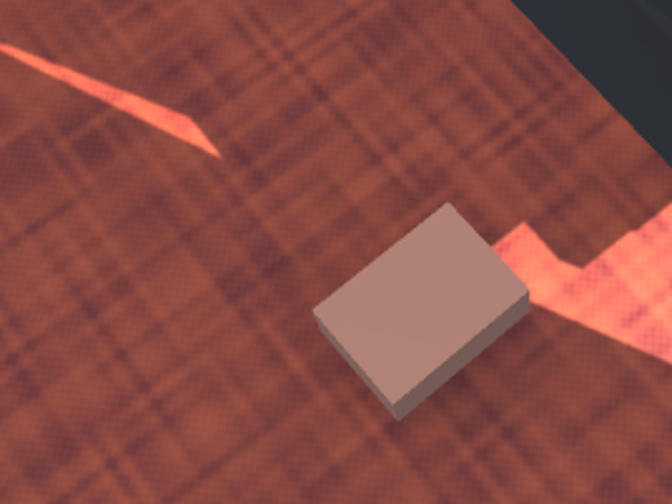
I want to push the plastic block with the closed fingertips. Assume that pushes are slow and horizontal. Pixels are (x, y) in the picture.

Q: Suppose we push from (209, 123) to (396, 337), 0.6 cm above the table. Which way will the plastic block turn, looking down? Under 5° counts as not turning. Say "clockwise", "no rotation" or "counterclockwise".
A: counterclockwise
